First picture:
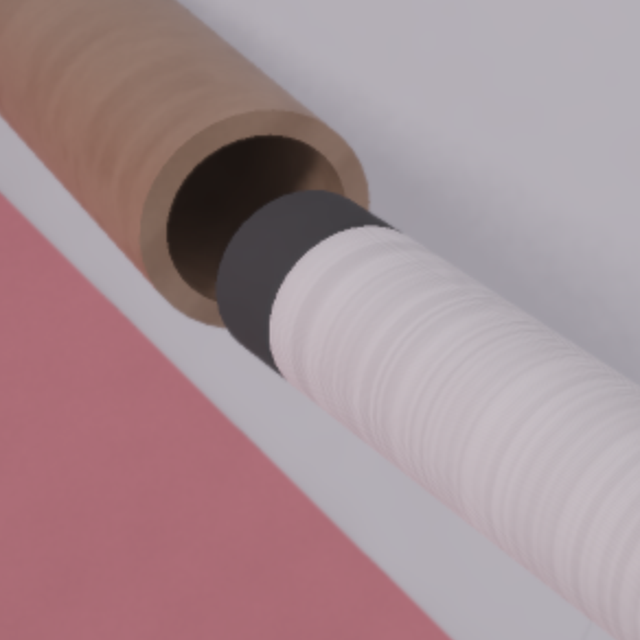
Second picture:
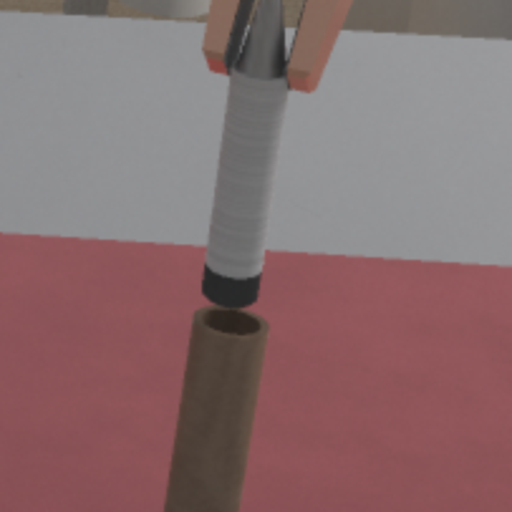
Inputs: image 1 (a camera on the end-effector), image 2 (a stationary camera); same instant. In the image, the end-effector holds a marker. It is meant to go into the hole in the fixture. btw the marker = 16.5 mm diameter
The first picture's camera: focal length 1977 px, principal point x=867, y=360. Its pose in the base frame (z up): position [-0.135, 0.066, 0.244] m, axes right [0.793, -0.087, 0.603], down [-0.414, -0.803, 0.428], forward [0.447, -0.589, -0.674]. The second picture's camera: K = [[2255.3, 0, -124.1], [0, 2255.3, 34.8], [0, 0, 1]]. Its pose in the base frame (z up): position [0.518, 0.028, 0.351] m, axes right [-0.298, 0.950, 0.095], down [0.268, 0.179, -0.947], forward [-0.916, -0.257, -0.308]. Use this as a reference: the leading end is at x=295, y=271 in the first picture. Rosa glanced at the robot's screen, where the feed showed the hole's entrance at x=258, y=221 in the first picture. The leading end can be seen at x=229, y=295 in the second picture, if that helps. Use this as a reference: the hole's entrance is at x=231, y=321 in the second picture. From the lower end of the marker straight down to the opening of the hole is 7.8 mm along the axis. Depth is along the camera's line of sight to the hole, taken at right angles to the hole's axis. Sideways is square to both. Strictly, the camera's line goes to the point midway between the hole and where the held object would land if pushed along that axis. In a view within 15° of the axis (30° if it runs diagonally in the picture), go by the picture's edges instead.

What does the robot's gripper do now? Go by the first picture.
Tilt the marker's rear end 5.3 deg toward the bottom of the picture and 2.6 deg nearer to the camera, pivoting on its leading end. Shift the marker 0.9 mm toward the top of the picture and 1.5 mm nearer to the camera. Then slide it straight in.
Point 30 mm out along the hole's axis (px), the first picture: x=401, y=358
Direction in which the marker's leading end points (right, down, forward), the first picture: [-0.68, -0.39, 0.62]
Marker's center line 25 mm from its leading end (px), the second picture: x=239, y=220
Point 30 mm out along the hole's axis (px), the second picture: x=246, y=227
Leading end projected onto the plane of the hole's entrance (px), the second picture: x=225, y=320
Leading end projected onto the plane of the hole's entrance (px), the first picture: x=261, y=238

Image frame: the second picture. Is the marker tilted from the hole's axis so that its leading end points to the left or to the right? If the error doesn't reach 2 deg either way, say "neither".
neither

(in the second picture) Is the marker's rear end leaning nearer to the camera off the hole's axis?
Yes

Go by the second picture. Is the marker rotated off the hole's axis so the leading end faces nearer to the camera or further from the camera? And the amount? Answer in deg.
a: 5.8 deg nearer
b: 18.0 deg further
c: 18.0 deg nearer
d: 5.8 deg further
d
